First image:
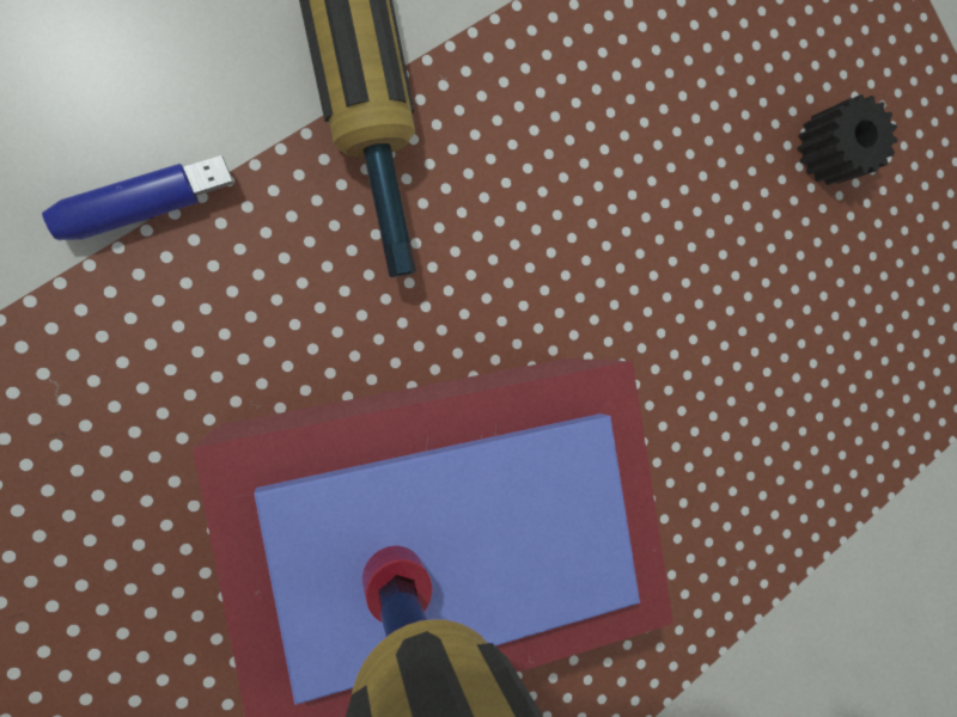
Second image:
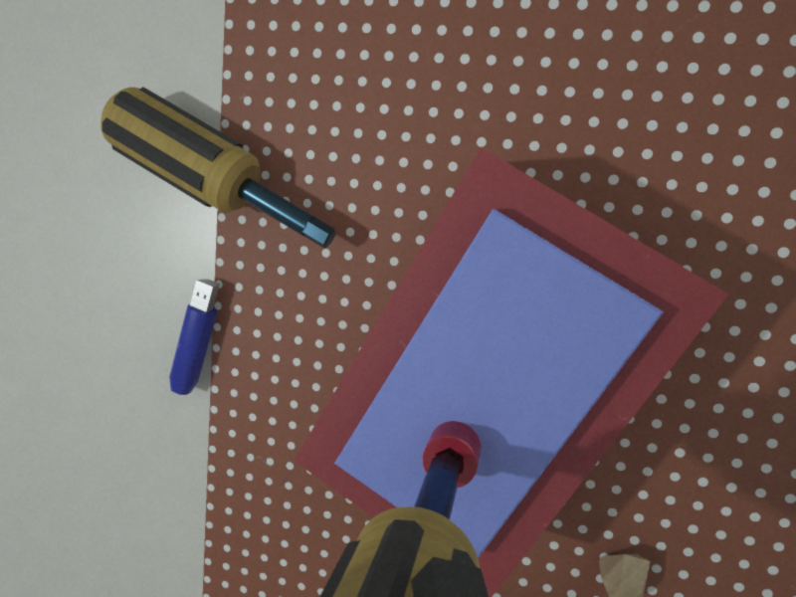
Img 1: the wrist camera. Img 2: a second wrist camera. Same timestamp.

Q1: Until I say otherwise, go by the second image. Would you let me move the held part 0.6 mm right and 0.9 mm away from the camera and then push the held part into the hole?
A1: Not yet. That move goes the wrong way. Turn the held part 3.5° counterclockwise, as seen from its tail end. Move the held part 0.6 mm right and 0.9 mm toward the camera. Then push it straight in.
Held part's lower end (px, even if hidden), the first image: [395, 595]
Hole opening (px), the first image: [399, 593]
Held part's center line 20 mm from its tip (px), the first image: [408, 633]
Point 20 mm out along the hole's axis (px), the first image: [412, 628]
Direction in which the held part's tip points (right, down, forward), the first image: [-0.25, -0.03, 0.97]
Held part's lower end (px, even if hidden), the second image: [445, 467]
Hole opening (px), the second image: [449, 462]
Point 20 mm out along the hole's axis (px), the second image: [437, 498]
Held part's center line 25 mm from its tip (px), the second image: [431, 515]
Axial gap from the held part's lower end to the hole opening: 1.3 mm
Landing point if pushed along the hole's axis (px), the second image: [446, 464]
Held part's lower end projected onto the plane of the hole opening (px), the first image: [395, 593]
